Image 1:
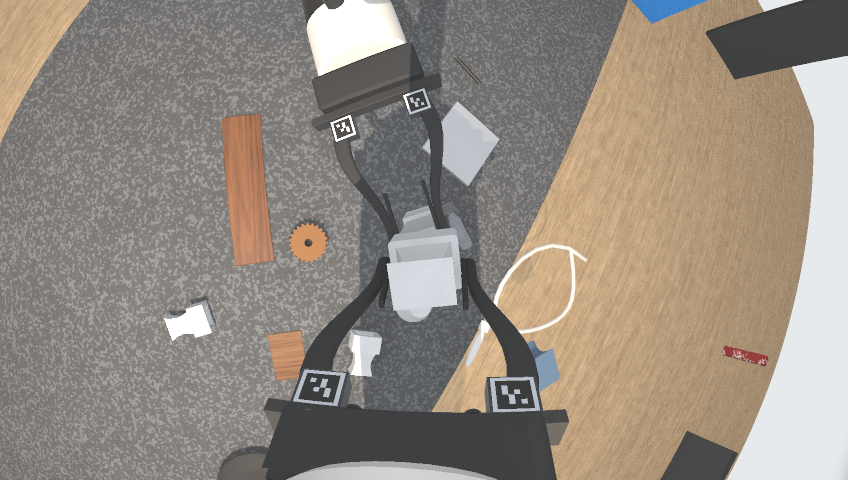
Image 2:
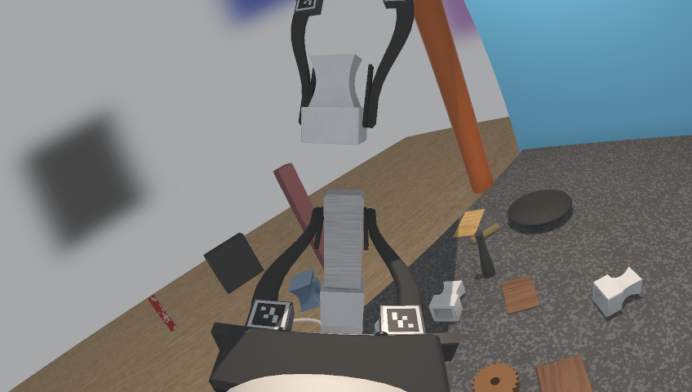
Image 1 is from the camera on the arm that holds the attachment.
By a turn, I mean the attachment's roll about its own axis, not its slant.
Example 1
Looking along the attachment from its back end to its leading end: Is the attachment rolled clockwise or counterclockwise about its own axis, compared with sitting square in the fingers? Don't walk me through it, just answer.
counterclockwise
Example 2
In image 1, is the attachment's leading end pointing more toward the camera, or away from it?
away
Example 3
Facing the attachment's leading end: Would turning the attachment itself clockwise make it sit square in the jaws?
no
